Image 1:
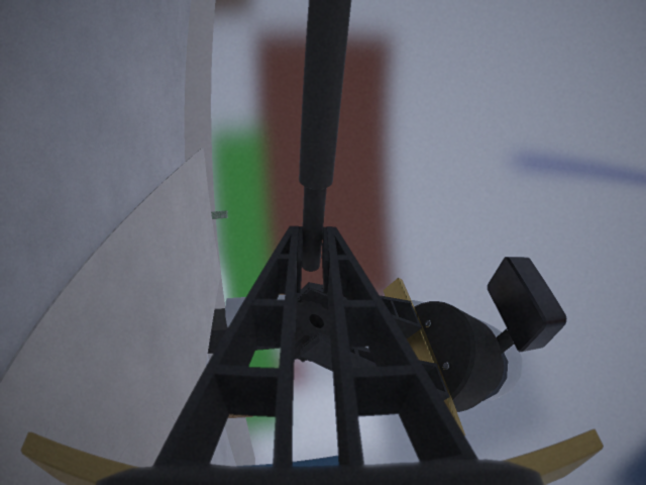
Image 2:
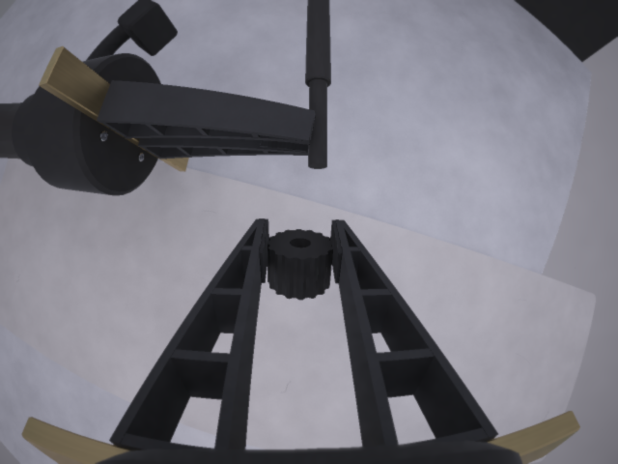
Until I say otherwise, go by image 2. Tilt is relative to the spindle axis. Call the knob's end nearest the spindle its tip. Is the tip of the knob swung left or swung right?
It's swung right.

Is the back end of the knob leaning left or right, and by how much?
Left, 2°

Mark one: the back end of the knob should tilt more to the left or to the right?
right

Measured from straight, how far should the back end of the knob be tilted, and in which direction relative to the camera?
29°, toward the camera

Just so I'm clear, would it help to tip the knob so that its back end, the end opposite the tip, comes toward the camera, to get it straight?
Yes

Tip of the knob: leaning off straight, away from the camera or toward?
Toward

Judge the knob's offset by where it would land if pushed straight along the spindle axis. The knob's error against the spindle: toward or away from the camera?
Toward

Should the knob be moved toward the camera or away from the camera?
away from the camera

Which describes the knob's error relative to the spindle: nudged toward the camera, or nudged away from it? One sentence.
It's nudged toward the camera.

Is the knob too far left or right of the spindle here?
left
